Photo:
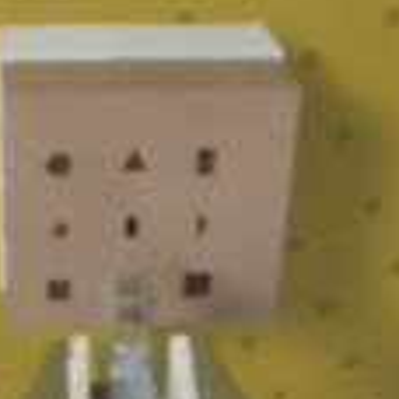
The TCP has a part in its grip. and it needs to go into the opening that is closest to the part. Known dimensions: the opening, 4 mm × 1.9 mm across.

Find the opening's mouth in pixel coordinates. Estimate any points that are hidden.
[131, 228]

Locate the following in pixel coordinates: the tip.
[125, 263]

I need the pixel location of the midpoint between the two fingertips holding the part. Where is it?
[129, 389]

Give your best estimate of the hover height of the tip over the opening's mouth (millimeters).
9.8

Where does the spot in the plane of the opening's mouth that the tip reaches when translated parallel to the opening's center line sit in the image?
[118, 232]

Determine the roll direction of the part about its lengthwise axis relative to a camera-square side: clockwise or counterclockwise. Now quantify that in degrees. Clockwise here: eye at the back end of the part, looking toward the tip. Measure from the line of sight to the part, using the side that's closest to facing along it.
Hard to tell from this view: probably between 2 deg clockwise and 41 deg counterclockwise. I'd look again from closer, or from another side.

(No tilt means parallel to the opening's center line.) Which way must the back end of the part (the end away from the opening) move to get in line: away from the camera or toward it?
Away from the camera

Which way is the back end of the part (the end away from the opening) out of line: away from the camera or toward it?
Toward it

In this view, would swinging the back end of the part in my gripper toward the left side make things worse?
Yes

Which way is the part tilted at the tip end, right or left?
Right

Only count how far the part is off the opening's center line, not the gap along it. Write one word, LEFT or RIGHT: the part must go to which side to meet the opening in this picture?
RIGHT

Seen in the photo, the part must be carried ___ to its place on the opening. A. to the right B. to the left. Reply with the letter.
A

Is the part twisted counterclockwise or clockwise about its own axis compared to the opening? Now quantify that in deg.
Hard to tell from this view: somewhere between 5 deg clockwise and 37 deg counterclockwise. I'd look again from closer, or from another side.
